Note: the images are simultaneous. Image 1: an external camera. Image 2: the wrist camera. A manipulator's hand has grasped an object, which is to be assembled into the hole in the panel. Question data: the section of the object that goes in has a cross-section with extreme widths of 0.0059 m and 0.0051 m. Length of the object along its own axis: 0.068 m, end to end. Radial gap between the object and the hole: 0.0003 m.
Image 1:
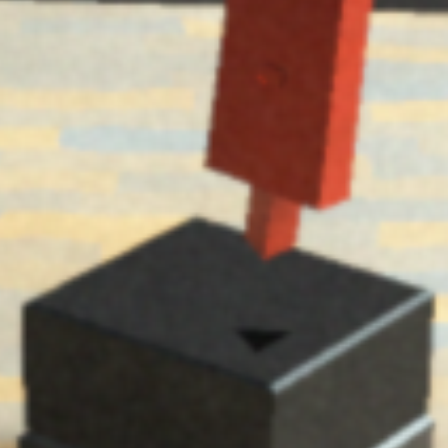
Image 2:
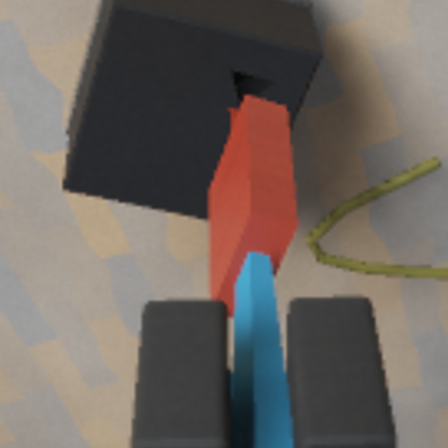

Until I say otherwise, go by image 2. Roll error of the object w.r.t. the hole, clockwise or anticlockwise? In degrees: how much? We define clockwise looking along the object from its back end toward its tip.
Clockwise, 1 deg
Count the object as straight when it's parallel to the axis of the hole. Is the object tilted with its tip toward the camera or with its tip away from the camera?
It's tilted 5° with its tip away from the camera.
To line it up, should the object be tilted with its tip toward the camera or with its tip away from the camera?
Tilt it 5° with its tip toward the camera.
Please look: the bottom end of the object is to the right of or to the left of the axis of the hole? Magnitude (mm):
Left, 1.1 mm
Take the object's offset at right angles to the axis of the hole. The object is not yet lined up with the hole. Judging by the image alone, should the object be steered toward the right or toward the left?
Toward the right
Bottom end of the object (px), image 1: (268, 247)
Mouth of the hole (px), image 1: (259, 337)
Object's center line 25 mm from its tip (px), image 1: (294, 35)
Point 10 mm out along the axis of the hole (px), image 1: (261, 257)
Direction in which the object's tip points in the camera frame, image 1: [-0.17, 0.90, 0.39]
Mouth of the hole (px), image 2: (249, 87)
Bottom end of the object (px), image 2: (245, 122)
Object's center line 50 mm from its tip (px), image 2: (256, 354)
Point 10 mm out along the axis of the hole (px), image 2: (254, 122)
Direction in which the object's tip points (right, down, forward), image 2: [0.00, -0.66, 0.75]
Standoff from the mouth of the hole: 10.7 mm
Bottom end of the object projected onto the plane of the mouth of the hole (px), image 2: (241, 85)
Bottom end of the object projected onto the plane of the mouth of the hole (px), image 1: (266, 333)
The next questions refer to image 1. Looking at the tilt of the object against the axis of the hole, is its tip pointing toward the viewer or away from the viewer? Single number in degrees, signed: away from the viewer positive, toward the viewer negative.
-1
